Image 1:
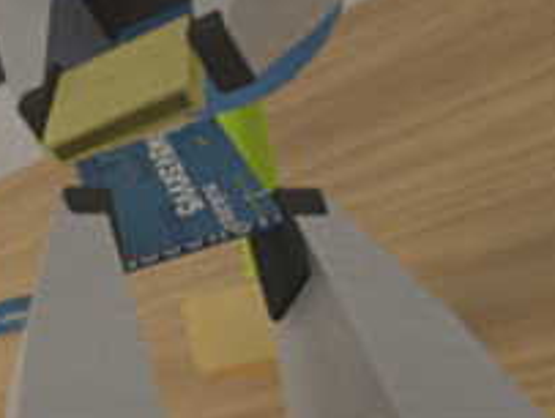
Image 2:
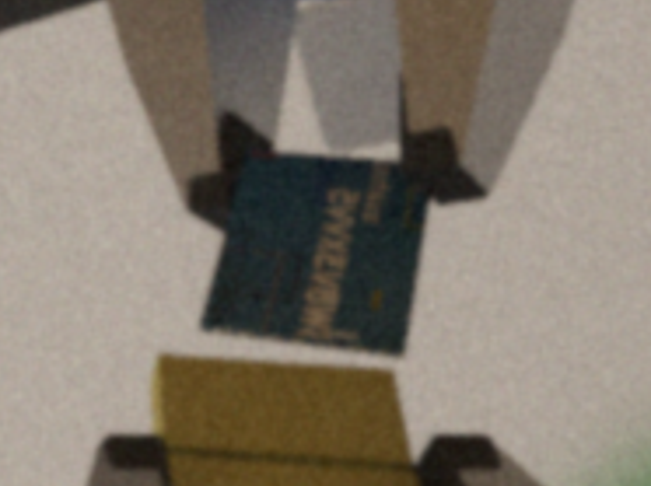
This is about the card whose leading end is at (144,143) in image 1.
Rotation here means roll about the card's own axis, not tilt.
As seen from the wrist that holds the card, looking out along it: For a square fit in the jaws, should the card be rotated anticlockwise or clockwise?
clockwise

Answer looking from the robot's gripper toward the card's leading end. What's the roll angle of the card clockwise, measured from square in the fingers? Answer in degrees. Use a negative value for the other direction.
-23

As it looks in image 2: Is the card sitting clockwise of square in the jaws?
yes
